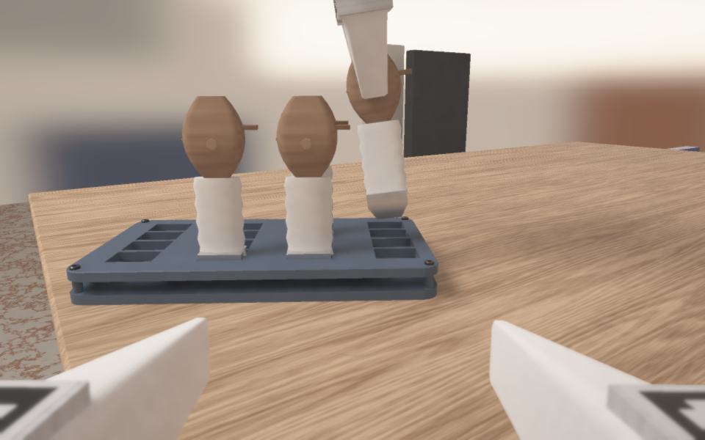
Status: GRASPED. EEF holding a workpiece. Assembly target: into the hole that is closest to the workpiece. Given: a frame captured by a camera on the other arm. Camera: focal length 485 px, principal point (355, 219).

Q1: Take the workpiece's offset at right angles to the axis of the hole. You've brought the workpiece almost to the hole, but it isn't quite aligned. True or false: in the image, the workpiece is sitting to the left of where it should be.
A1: True
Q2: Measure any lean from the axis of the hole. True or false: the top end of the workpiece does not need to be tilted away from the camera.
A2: True
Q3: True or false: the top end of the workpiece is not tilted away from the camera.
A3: False
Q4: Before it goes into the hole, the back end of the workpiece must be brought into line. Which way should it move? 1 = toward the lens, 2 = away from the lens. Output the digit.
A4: 1
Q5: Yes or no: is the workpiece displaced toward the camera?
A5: No
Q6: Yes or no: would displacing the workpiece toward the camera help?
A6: Yes
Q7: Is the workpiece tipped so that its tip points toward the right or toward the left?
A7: Its tip points toward the right.
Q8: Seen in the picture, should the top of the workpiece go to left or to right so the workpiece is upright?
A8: right
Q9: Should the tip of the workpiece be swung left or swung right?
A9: It should be swung left.
